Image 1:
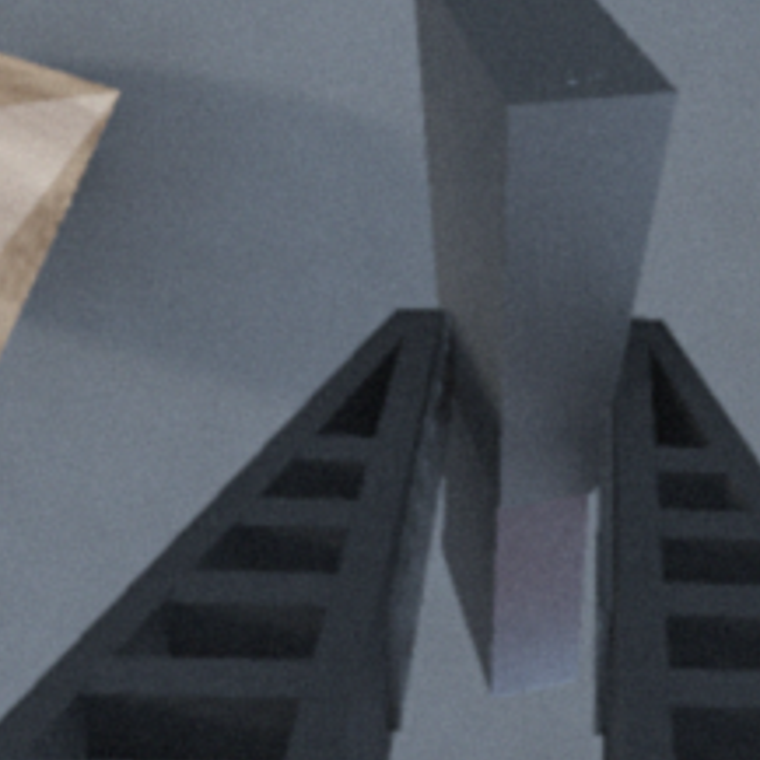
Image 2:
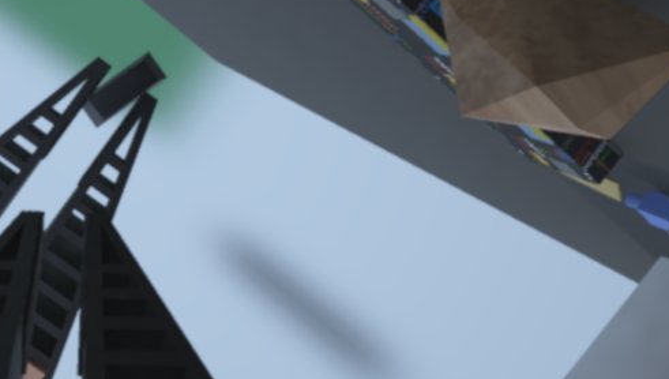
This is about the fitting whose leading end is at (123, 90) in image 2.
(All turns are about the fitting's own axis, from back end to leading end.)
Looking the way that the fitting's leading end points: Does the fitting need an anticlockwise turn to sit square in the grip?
No
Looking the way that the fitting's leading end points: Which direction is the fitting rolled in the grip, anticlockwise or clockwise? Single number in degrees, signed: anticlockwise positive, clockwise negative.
+18
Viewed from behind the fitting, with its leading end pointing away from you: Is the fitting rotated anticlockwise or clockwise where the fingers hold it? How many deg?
Anticlockwise, 18°
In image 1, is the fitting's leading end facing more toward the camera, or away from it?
Away
